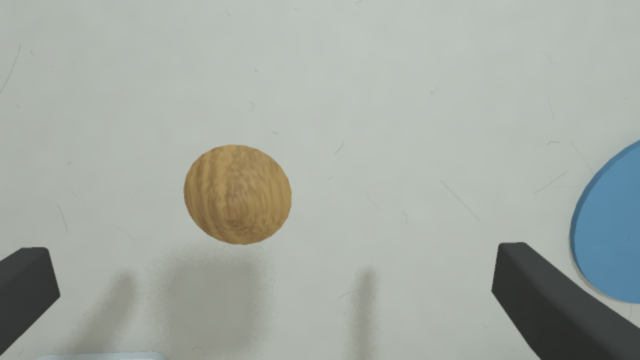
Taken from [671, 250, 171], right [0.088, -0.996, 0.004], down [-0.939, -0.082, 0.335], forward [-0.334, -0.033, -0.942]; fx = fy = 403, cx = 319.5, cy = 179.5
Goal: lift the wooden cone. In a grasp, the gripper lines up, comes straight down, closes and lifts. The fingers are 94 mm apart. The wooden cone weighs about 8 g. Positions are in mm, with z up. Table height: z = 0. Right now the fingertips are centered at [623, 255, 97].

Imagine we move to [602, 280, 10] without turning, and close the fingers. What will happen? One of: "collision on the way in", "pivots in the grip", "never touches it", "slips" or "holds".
slips

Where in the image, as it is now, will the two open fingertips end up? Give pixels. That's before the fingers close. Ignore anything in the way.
[126, 199] and [344, 197]
